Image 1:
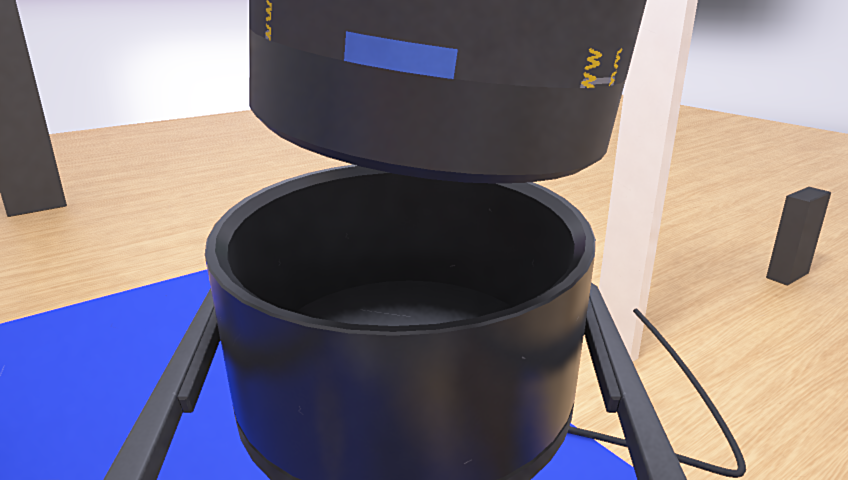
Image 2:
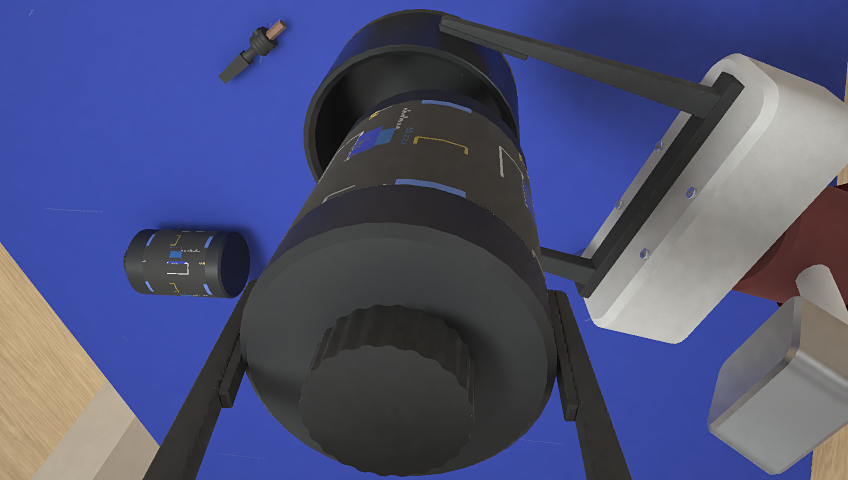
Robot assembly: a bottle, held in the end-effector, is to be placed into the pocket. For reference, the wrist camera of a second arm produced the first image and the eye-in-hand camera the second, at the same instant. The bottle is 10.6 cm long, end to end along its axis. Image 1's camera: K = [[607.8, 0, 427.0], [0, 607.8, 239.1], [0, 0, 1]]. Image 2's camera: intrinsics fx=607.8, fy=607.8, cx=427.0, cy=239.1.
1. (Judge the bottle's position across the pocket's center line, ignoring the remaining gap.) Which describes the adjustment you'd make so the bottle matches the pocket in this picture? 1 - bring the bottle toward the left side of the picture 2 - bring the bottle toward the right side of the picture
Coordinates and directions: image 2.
1
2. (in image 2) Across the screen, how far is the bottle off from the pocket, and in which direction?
9 mm to the right
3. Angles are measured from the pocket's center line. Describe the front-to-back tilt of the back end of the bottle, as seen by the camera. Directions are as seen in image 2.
Leaning toward the camera
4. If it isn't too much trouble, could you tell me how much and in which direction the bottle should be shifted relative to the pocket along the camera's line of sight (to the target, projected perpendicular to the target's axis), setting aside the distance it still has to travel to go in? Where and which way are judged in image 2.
4 mm away from the camera
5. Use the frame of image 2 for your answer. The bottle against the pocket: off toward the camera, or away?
toward the camera
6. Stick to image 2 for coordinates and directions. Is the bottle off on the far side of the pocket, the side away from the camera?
No
